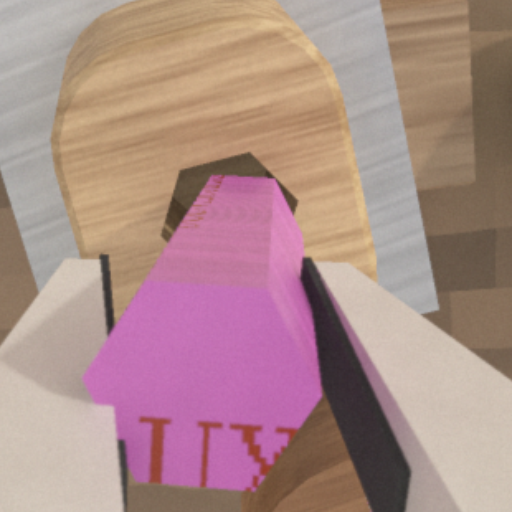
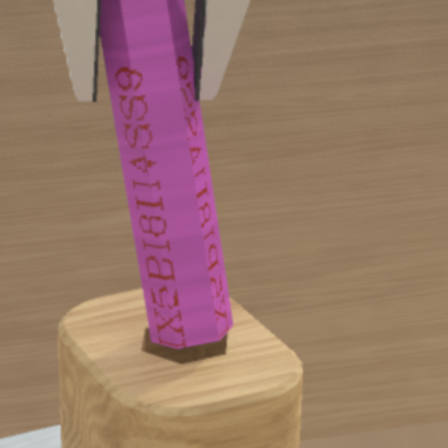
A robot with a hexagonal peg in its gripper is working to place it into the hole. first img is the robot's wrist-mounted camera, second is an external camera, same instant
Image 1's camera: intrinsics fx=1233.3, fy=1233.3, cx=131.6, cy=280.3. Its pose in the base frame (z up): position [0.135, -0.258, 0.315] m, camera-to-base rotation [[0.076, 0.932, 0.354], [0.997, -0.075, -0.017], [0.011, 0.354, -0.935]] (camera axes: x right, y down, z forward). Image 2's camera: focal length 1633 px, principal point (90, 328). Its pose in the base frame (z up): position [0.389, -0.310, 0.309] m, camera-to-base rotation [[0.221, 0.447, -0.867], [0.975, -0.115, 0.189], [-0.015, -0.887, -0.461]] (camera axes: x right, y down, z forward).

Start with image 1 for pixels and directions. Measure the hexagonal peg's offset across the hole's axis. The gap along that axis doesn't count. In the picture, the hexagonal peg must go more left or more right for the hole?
More left
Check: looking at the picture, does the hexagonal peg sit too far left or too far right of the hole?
Too far right
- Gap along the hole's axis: 1.6 mm
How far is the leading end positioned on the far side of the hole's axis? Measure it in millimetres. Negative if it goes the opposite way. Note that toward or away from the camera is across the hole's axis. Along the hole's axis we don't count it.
1.0
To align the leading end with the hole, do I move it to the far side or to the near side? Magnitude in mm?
1.0 mm to the near side
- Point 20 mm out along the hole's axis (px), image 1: (248, 286)
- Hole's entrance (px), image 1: (229, 218)
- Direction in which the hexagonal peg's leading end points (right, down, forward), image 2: [0.17, 0.94, 0.30]
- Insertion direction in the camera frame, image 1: [-0.01, -0.35, 0.94]
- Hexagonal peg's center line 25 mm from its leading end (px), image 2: (167, 174)
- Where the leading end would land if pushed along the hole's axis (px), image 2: (192, 342)
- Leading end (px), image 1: (240, 229)
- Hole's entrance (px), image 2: (184, 341)
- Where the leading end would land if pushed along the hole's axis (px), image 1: (238, 225)
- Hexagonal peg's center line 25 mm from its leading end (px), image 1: (230, 268)
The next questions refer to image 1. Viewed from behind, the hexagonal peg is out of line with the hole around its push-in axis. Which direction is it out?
Clockwise
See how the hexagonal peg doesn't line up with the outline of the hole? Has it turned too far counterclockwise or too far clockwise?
clockwise
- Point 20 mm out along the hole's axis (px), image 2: (186, 220)
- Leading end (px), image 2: (192, 333)
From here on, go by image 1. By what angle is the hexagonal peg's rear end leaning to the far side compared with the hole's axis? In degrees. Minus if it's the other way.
-12
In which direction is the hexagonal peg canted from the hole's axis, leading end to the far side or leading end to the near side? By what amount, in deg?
12 degrees to the far side
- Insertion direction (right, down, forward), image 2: [0.02, 0.89, 0.46]
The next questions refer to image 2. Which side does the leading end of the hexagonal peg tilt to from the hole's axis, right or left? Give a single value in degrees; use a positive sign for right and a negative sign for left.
9
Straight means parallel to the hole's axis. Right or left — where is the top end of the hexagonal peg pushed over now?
It is pushed over to the left.
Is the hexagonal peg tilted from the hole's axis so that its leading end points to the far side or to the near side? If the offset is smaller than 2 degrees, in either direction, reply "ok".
Near side
